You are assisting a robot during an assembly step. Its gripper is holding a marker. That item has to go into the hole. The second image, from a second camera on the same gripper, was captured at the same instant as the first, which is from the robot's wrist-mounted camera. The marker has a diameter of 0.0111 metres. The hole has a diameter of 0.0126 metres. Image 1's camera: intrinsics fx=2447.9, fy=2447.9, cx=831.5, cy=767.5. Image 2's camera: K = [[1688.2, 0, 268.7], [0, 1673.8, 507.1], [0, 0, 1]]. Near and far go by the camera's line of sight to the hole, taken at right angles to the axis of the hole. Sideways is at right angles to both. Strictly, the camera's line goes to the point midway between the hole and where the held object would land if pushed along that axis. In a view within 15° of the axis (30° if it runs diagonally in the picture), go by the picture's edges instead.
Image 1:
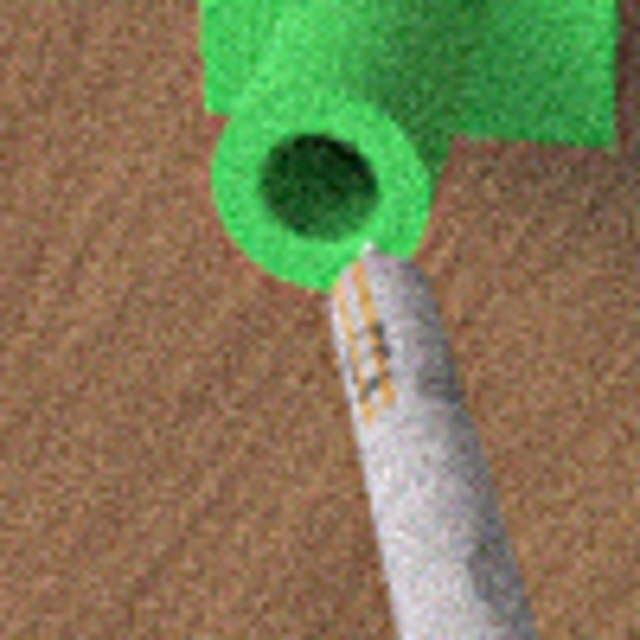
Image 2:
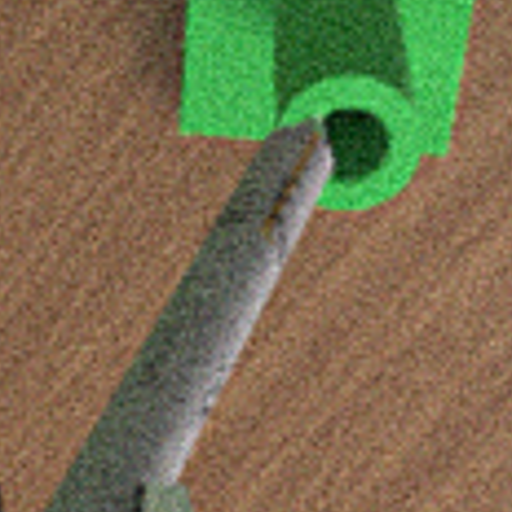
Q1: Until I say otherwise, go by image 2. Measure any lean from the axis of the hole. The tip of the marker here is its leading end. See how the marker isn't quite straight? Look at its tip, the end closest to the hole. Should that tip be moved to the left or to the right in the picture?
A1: Left
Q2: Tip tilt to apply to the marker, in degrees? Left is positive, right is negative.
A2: +15°
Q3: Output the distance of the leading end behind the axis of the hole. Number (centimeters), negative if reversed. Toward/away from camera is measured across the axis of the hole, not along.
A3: -0.60
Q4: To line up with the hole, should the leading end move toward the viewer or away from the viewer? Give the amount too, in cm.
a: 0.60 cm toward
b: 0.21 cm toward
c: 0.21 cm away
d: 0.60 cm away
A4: d
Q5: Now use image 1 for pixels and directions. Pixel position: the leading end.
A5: (369, 248)
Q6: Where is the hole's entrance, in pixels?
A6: (321, 191)
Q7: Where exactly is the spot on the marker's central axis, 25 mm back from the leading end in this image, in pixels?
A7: (395, 349)
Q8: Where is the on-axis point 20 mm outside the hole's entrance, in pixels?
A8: (288, 275)
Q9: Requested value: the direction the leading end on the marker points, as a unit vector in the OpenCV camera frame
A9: [-0.25, -0.57, 0.78]
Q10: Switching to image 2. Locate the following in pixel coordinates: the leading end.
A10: (318, 116)
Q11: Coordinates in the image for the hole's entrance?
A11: (348, 145)
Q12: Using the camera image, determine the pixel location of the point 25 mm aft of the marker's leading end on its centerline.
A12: (278, 190)
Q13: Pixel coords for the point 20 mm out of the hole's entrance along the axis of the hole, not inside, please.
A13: (353, 203)
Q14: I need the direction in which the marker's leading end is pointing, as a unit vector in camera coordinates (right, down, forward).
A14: [0.25, -0.60, 0.76]
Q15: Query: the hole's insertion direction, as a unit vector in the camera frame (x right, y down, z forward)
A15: [0.00, -0.61, 0.80]
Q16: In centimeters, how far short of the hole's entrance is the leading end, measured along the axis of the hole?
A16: 0.19 cm
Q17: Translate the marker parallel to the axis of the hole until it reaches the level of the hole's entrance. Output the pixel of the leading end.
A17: (318, 111)
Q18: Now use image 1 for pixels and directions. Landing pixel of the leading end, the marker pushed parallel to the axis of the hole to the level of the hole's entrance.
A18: (372, 240)
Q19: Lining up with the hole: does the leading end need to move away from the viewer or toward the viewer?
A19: toward
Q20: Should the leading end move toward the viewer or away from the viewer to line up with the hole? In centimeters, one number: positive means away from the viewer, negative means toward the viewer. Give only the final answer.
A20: -0.30
